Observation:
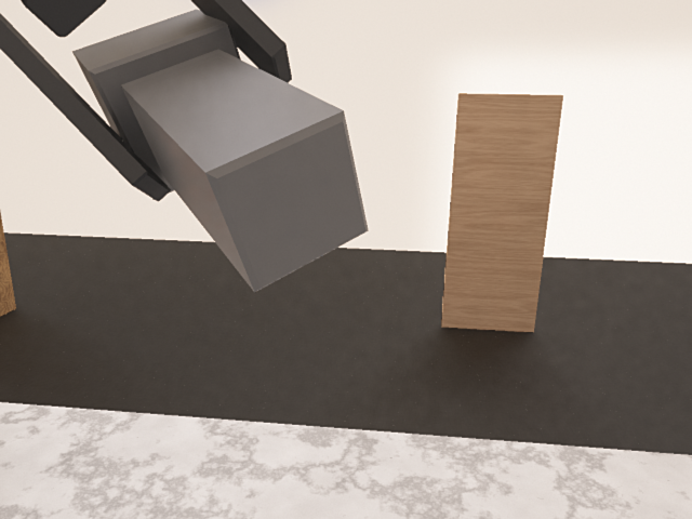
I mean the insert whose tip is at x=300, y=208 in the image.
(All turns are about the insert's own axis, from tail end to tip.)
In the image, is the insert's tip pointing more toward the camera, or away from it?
Toward
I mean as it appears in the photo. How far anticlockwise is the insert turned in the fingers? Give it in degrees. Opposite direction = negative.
-19.8
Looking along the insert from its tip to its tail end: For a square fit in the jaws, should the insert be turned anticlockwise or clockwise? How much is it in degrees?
Anticlockwise, 19.8°
